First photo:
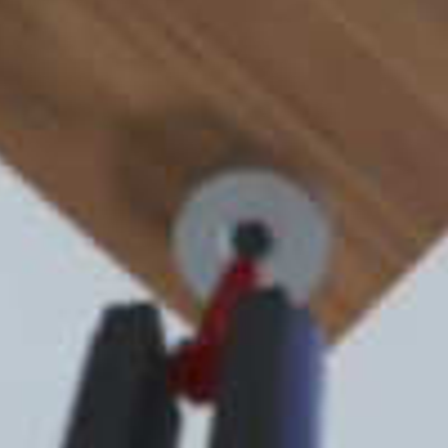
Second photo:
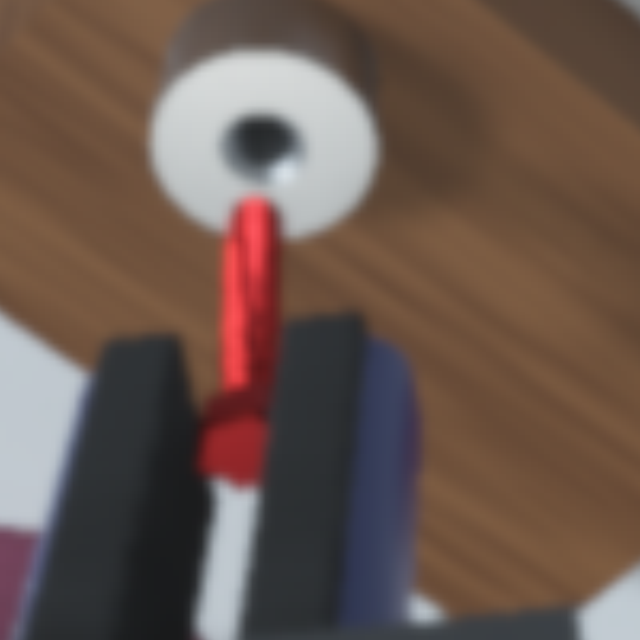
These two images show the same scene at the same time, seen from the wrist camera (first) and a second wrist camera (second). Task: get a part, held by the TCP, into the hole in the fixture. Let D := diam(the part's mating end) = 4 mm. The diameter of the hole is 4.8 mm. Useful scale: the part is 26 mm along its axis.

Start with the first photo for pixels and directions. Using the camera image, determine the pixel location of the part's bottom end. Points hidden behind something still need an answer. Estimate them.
(241, 273)
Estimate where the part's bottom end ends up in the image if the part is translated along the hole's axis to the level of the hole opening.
(249, 245)
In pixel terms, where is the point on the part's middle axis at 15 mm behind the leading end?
(219, 329)
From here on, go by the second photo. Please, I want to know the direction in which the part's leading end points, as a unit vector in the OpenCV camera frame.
[-0.11, -0.53, 0.84]
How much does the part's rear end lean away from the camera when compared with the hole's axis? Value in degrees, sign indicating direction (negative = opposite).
-1
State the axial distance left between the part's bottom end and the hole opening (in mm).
8.7
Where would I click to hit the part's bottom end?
(256, 216)
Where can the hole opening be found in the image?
(263, 148)
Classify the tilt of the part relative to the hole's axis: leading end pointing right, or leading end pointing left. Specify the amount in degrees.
2° left
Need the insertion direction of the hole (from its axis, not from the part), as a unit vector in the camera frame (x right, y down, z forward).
[-0.07, -0.53, 0.84]
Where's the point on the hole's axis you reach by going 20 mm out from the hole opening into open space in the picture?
(243, 313)
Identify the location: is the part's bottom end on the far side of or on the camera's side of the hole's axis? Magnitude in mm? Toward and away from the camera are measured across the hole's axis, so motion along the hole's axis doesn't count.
0.1 mm to the camera's side
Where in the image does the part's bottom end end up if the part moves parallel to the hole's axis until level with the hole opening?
(264, 147)
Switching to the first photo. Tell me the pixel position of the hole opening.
(250, 244)
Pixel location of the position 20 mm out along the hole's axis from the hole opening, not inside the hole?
(231, 313)
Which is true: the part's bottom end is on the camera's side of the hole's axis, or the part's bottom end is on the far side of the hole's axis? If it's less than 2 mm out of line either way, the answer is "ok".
ok
